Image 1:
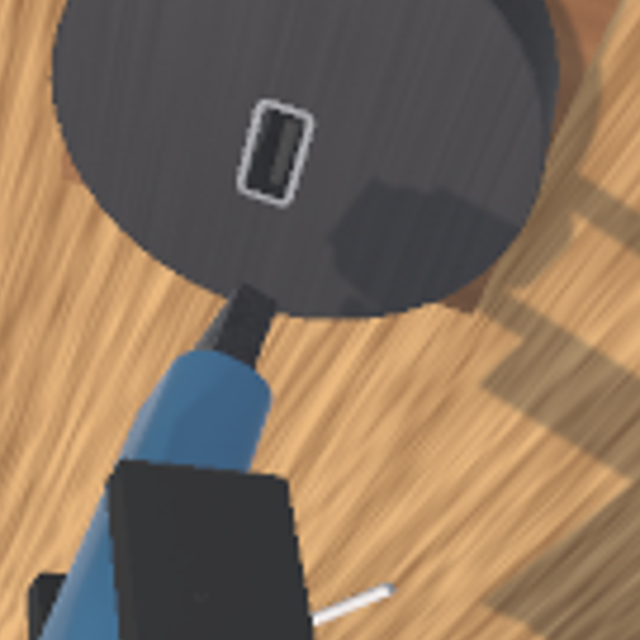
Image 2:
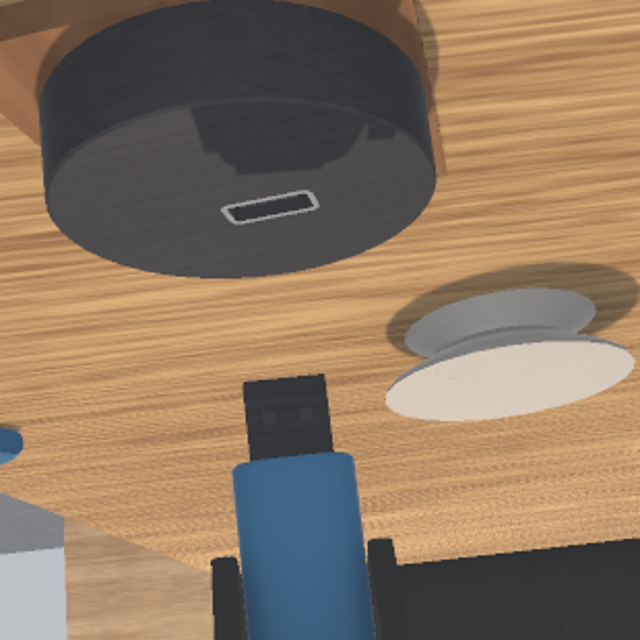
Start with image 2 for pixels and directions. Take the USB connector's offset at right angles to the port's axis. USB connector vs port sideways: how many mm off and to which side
0.9 mm, left

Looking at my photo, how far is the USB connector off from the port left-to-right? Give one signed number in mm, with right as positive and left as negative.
-0.9 mm

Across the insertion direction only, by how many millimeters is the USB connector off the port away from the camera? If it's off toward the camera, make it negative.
-2.9 mm
